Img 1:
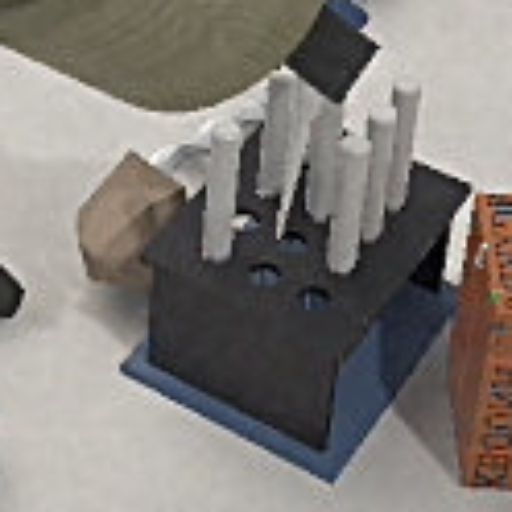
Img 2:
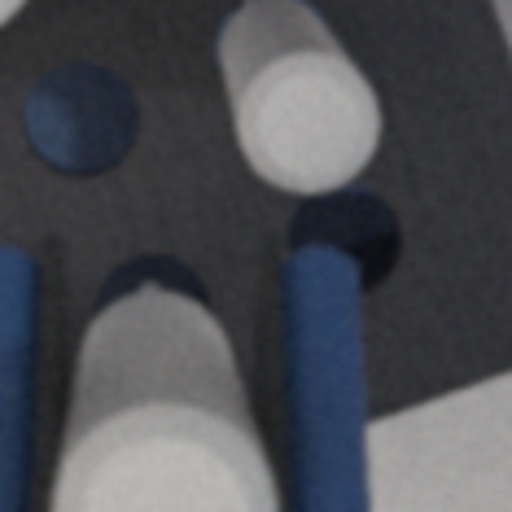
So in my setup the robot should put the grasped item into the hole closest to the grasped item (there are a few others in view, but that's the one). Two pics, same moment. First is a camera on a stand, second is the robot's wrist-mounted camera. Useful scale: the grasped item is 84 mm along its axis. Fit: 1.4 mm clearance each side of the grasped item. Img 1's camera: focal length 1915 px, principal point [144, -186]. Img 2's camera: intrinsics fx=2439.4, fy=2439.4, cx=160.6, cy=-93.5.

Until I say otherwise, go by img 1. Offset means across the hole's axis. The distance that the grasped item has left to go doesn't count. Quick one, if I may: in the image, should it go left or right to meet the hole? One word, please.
left
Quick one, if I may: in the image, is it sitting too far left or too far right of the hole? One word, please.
right
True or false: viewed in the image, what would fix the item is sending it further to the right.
False
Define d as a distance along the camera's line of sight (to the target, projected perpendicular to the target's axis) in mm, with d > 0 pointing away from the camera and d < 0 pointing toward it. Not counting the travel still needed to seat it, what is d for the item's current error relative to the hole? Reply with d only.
2.6
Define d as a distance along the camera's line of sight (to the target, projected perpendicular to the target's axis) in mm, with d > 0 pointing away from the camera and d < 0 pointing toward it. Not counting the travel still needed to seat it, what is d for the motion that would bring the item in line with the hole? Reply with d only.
-2.6
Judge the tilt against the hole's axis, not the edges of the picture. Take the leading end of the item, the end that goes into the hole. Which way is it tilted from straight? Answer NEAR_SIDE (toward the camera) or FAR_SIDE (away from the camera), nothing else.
NEAR_SIDE
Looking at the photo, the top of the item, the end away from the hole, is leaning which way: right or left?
right
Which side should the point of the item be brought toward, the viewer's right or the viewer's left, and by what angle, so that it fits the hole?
The viewer's right, 5°
